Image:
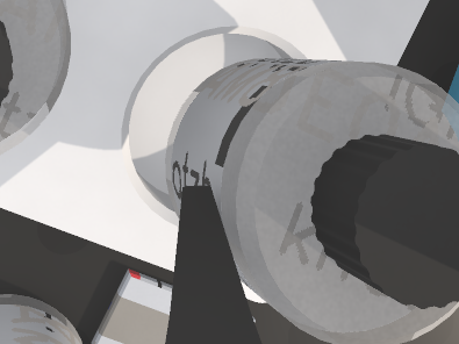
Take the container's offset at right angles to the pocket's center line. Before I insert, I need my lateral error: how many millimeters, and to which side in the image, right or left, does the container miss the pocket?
3.1 mm, right
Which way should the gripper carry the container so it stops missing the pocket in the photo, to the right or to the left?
It should carry it to the left.
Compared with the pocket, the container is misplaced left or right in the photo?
Right
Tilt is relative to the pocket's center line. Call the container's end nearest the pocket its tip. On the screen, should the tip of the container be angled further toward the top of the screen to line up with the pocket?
Yes
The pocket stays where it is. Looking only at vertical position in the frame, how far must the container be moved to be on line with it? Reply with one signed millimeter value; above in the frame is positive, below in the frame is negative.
+2.0 mm
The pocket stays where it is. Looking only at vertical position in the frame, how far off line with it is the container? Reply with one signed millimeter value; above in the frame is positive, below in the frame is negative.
-2.0 mm
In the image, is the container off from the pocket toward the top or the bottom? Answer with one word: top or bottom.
bottom
